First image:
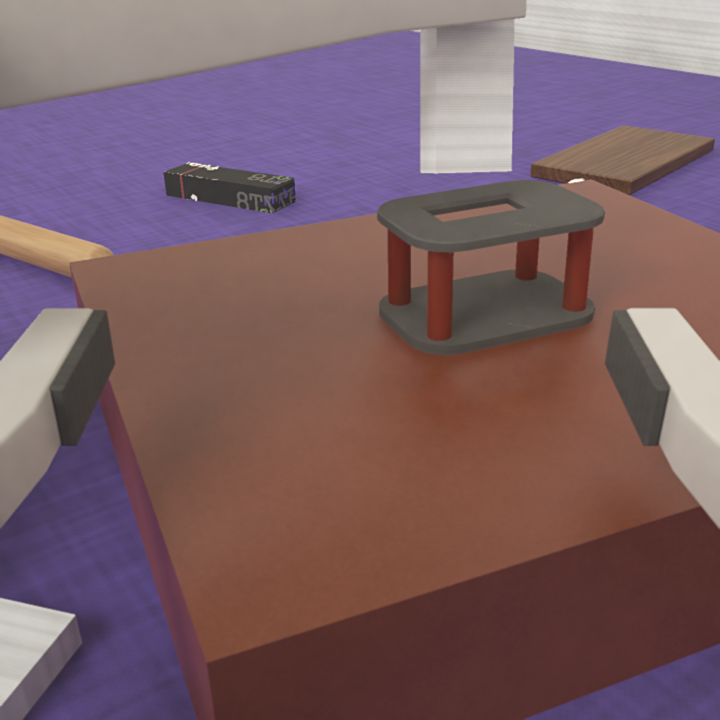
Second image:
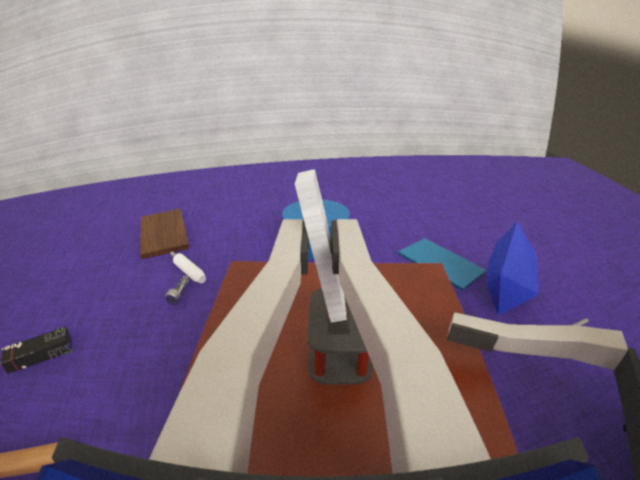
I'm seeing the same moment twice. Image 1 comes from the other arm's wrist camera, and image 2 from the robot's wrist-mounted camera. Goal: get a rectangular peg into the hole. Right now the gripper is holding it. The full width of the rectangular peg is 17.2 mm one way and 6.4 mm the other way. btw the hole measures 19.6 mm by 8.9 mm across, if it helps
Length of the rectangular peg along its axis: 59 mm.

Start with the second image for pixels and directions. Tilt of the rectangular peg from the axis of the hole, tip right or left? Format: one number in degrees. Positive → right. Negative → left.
13
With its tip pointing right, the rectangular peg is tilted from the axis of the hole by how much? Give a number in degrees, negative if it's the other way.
13
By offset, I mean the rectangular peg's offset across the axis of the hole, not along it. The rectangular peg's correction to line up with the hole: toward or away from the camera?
Away
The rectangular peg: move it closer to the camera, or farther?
Farther
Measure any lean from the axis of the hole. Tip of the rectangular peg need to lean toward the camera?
No
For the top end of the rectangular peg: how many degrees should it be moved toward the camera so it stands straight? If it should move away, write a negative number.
+6°
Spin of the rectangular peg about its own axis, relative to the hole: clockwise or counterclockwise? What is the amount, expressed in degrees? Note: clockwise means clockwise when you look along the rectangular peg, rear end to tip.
counterclockwise, 1°
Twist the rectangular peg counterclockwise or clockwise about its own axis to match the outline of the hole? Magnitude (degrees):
clockwise, 1°
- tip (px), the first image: [466, 171]
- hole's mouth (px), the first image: [477, 206]
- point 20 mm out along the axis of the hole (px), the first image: [480, 107]
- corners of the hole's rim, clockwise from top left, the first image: [424, 207], [507, 194], [529, 205], [444, 219]
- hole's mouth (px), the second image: [338, 318]
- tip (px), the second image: [338, 309]
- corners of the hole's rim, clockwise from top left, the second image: [328, 304], [347, 304], [348, 333], [328, 333]
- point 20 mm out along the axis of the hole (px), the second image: [339, 282]
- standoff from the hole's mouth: 7.6 mm
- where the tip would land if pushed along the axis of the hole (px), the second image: [337, 322]
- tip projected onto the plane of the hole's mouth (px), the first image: [465, 208]
